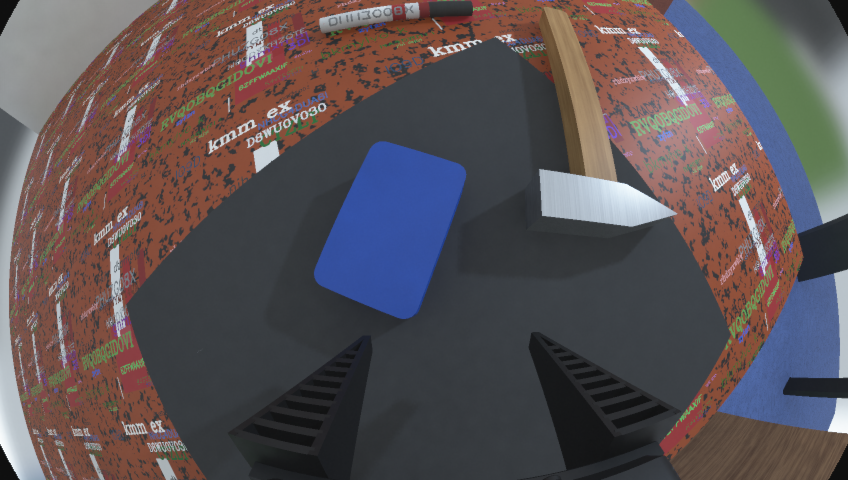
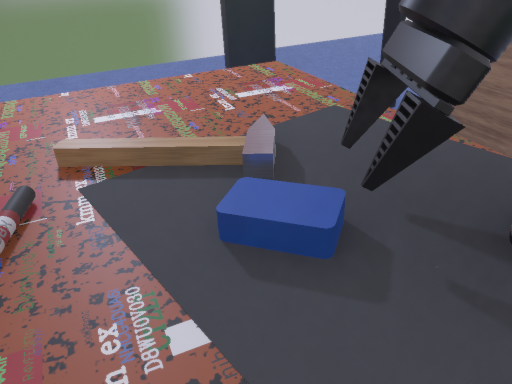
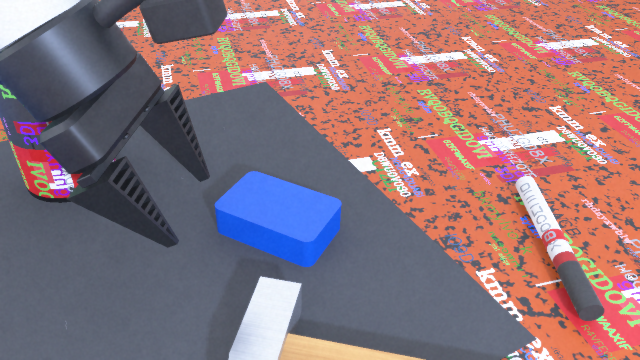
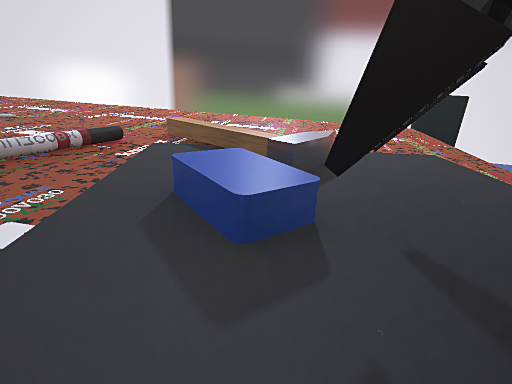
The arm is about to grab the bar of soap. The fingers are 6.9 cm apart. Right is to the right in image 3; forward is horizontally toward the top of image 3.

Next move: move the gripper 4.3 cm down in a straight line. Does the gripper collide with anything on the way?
Yes
